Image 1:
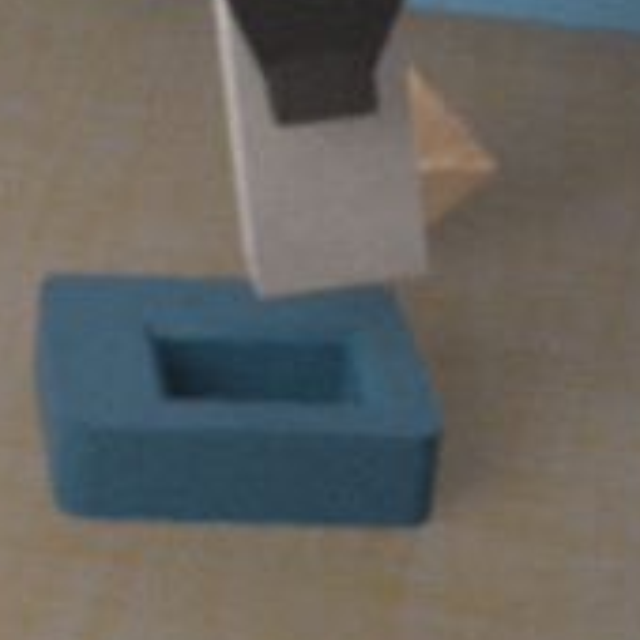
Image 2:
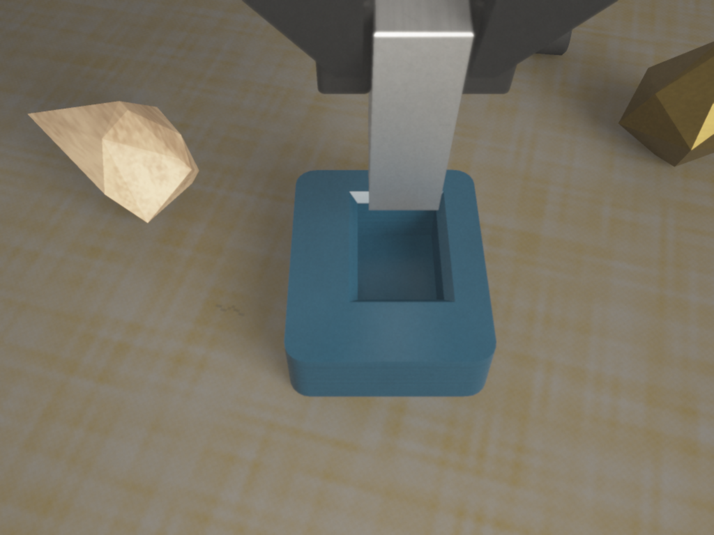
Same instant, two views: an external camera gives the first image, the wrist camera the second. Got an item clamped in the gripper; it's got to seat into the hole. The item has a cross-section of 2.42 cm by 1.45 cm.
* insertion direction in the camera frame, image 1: [-0.05, 0.93, 0.36]
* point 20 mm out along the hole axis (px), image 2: [403, 181]
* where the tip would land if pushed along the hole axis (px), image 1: [322, 364]
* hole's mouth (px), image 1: [262, 361]
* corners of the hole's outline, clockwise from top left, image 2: [357, 197], [436, 197], [445, 294], [357, 294]
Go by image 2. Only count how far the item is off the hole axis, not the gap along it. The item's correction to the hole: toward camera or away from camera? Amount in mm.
Toward camera, 8.8 mm.
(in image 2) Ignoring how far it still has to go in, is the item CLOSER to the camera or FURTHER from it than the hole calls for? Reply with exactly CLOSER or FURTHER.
FURTHER
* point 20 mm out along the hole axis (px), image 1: [276, 240]
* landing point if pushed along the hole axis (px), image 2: [398, 214]
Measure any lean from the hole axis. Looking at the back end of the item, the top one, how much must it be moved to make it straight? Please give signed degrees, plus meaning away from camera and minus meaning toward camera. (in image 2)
+11°
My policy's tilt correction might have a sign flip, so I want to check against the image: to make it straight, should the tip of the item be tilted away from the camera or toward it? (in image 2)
The tip should be tilted toward the camera.
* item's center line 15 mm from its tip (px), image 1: [325, 171]
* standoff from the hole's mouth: 16.9 mm
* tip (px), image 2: [401, 162]
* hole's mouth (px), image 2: [398, 243]
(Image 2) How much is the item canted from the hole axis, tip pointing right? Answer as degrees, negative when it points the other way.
-1
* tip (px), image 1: [334, 262]
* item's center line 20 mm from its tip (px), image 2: [407, 102]
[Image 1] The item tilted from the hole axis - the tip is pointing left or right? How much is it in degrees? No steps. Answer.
11° right
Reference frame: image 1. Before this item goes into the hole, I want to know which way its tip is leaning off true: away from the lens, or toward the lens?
Away from the lens
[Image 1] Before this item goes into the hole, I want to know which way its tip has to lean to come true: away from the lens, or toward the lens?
Toward the lens
